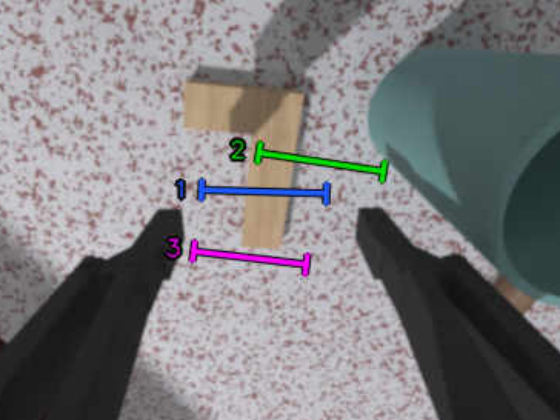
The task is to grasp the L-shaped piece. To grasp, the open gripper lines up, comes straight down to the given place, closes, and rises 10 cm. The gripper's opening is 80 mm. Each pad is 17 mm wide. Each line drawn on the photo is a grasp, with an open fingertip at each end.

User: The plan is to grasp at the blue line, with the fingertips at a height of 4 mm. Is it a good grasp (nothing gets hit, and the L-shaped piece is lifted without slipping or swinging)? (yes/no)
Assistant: yes
